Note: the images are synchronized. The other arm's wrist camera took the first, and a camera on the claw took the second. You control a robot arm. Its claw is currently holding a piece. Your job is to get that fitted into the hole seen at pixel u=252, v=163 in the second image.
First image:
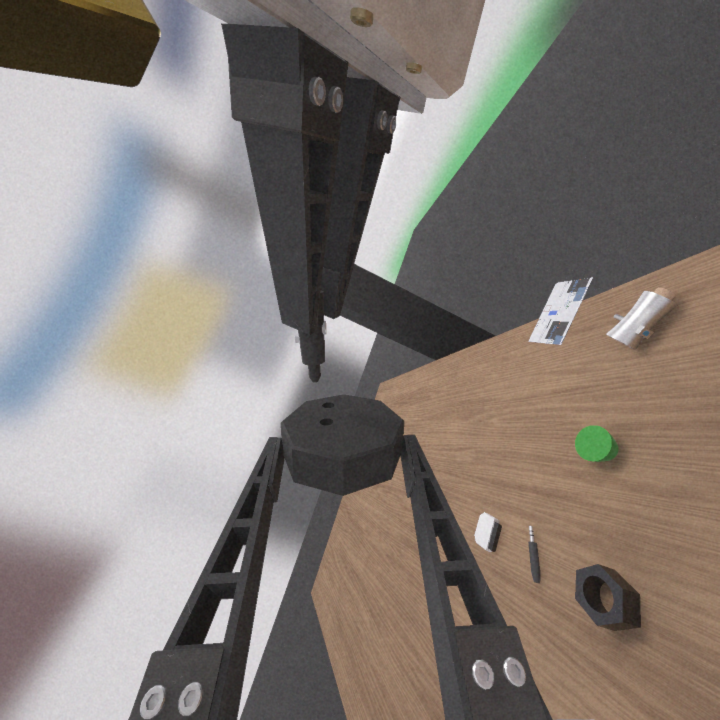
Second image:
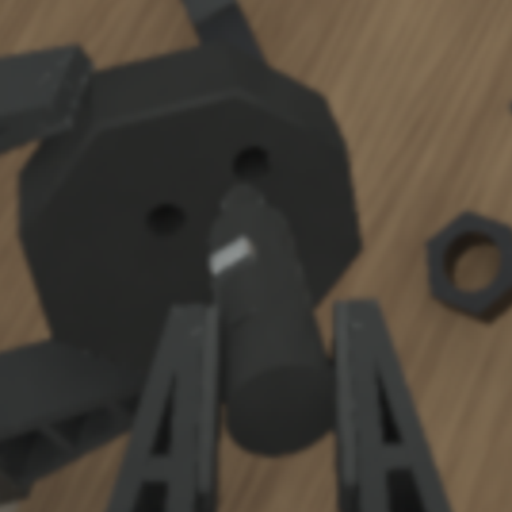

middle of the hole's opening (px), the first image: (328, 405)
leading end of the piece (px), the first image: (315, 381)
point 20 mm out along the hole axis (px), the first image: (327, 366)
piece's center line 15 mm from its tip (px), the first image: (312, 350)
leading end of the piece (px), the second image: (240, 192)
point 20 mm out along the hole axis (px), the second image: (278, 245)
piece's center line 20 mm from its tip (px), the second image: (258, 285)
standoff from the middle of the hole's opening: 12.9 mm
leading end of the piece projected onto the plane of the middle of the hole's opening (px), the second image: (225, 142)
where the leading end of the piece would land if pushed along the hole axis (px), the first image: (316, 406)

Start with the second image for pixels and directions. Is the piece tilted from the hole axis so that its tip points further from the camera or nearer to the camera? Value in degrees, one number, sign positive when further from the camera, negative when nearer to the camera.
2

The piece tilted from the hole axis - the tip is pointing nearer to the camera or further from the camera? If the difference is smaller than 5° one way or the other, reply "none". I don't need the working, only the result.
none

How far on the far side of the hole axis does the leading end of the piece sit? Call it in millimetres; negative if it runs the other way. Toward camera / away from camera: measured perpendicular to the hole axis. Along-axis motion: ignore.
-5.2

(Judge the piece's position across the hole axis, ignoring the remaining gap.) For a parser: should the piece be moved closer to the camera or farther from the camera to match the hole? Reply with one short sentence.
It should be moved farther from the camera.

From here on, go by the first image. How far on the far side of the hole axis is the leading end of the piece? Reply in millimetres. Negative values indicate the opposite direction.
-0.6
